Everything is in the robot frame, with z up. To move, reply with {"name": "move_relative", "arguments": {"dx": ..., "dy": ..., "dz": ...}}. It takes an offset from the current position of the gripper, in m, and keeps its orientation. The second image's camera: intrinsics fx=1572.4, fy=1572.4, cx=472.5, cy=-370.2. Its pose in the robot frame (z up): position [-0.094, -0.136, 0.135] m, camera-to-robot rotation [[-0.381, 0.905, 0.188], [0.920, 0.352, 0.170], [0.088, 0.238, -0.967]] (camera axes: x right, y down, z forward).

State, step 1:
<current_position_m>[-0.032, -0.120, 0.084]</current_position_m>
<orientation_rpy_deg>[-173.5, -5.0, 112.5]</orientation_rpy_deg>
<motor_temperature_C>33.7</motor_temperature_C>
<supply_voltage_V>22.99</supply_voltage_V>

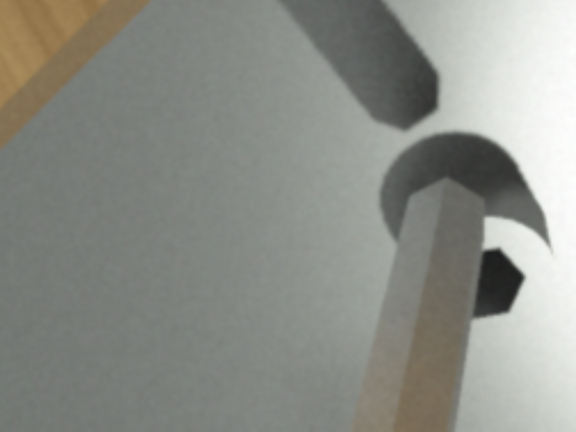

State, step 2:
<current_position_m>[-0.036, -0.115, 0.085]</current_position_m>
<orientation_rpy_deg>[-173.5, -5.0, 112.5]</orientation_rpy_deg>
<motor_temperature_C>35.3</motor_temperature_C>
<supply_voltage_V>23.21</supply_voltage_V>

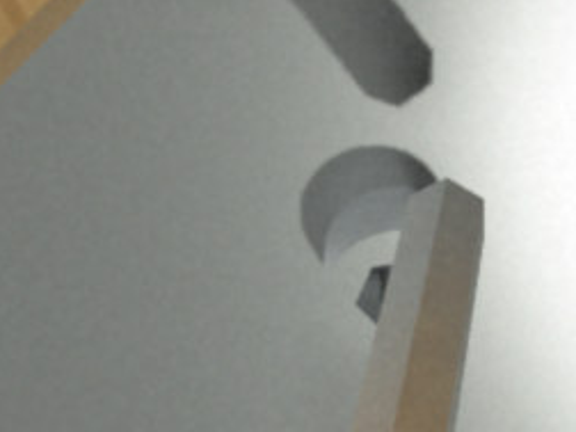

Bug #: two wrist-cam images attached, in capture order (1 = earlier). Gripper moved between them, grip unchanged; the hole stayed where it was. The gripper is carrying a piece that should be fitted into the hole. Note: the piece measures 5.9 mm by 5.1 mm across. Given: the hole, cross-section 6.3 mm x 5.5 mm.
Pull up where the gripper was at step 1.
[-0.032, -0.120, 0.084]
